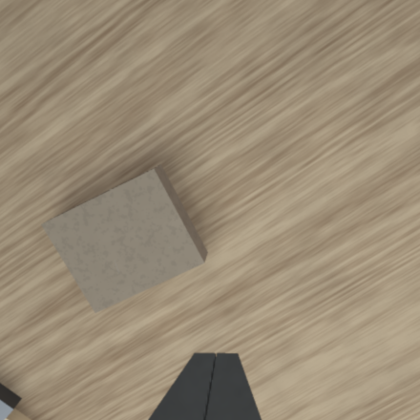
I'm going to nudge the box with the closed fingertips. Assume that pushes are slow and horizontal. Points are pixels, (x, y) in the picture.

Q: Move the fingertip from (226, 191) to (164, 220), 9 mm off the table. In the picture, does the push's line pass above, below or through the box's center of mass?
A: Through it

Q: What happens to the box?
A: It slides along with almost no turn.
